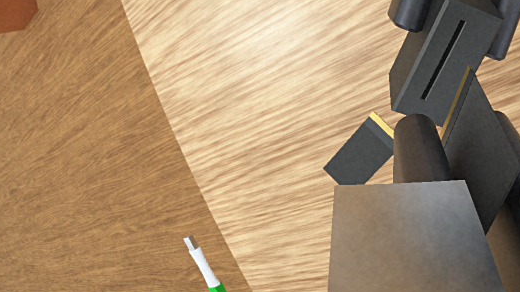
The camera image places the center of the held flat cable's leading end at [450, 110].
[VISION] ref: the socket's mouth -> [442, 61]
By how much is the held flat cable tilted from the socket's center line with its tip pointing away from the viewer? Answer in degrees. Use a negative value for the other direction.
11.9
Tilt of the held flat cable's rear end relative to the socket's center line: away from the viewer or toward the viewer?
Toward
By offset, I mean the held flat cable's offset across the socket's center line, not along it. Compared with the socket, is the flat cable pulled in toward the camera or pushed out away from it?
Pushed out
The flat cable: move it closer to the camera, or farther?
Closer
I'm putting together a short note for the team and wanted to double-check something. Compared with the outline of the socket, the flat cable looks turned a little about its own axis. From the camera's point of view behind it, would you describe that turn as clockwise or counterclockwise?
Counterclockwise
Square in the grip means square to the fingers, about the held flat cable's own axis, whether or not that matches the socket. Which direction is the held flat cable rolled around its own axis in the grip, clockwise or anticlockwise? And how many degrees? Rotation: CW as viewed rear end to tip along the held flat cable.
19.3 degrees clockwise
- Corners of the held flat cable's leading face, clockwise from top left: [467, 65], [470, 66], [434, 152], [432, 152]
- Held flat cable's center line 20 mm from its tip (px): [459, 143]
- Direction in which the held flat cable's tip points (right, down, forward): [0.11, -0.28, 0.95]
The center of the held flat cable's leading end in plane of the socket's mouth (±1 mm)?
No
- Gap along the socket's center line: 15.8 mm
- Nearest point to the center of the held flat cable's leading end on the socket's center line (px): [450, 89]
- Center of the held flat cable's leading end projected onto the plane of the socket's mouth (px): [443, 81]
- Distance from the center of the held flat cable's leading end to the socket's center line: 6.3 mm
